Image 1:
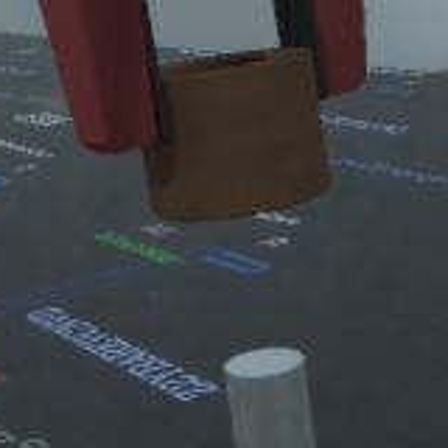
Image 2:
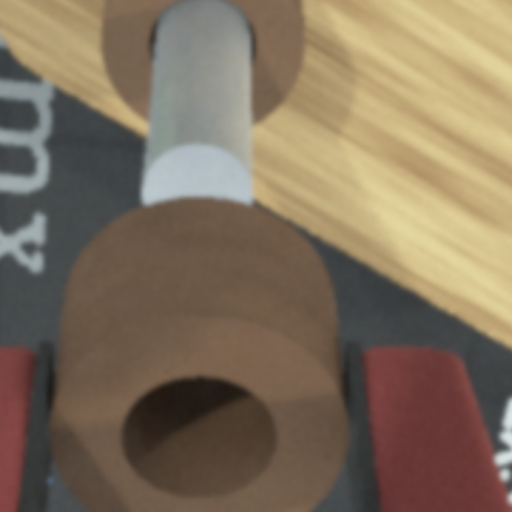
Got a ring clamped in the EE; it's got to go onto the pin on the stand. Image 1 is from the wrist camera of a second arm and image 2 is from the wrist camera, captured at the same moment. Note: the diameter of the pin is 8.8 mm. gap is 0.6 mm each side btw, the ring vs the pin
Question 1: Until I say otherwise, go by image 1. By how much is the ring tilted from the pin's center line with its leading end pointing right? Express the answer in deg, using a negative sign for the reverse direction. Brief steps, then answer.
Leading end at [242, 198]
10 mm back along its center line: [227, 106]
If it were straight, that would be at [230, 106]
The difference has a component of 3.2 px left
At about 9.58 px/mm, that's 3.2 / 9.58 = 0.3 mm
Its tail end leans asin(0.3 / 10) = 2° that way, so its leading end points right
Answer: 2

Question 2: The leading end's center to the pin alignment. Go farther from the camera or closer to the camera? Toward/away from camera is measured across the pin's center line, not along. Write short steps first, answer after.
Image 1: leading end at [242, 198], pin at [264, 362]
Image 2: leading end at [199, 312], pin at [197, 194]
Let g be the gap along the axis, d the offset away from image 1's camera, and s the offset to the right in image 1
s ≈ 0.1 mm
In image 1 it looks 17.5 mm out along the axis: 0.94 g + 0.33 d = 17.5
In image 2 it looks 8.2 mm out along the axis: 0.47 g + 0.74 d - 0.47 s = 8.2
Solving: g = 18.9 mm, d = -0.9 mm
Answer: farther
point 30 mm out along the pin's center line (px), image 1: [228, 93]
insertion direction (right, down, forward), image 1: [0.11, 0.96, 0.24]
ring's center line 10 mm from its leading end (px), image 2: [199, 397]
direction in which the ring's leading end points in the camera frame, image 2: [0.00, -0.63, 0.78]
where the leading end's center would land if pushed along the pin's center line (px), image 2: [203, 185]
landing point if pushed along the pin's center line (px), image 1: [265, 364]

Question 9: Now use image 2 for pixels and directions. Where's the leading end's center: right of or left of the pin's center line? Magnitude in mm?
right, 0.4 mm
